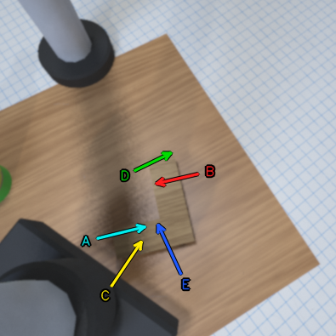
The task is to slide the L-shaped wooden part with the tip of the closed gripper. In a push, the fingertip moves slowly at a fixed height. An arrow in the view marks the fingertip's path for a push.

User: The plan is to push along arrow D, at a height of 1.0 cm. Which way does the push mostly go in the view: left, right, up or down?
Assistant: right

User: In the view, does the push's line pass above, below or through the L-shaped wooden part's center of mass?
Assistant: Above it

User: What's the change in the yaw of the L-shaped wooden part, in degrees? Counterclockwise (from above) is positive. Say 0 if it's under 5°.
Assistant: -21
